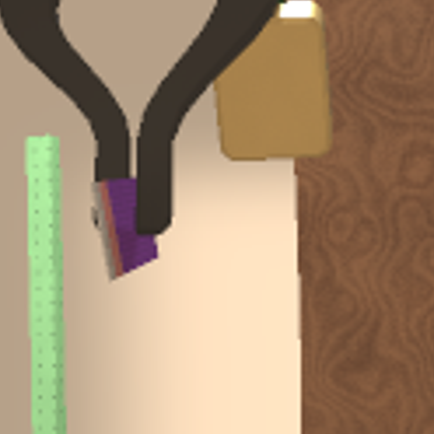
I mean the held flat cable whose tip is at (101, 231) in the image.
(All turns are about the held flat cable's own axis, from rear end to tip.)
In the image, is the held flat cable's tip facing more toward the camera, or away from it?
Toward
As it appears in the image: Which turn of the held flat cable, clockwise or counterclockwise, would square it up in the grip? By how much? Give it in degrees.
Clockwise, 7.2°
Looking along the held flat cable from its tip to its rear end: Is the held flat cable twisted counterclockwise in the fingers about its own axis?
Yes
